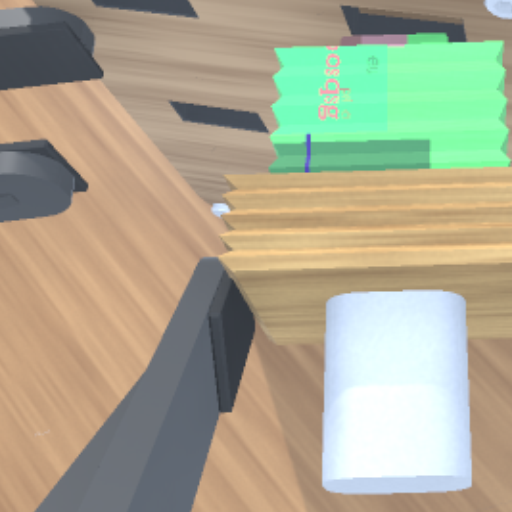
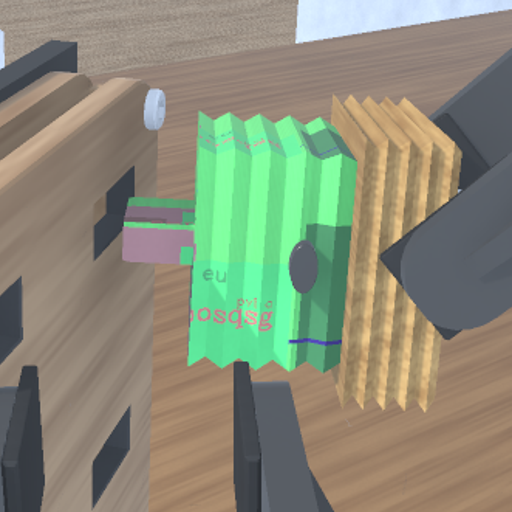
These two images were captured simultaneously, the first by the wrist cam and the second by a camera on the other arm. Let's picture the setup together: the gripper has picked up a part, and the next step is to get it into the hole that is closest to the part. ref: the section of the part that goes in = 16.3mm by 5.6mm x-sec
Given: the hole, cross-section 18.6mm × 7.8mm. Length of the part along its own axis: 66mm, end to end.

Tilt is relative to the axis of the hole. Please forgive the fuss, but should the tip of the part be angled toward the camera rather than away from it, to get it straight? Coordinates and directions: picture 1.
Yes
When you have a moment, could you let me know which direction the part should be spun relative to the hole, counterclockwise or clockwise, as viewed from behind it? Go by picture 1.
Counterclockwise
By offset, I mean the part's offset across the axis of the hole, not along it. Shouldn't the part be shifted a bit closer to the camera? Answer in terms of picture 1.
Yes
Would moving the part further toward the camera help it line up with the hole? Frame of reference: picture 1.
Yes
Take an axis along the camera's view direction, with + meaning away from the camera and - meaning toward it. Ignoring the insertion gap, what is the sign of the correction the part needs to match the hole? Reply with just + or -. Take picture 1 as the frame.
-
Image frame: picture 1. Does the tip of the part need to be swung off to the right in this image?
Yes.
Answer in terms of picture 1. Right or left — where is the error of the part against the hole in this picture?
Left
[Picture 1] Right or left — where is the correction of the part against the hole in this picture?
Right
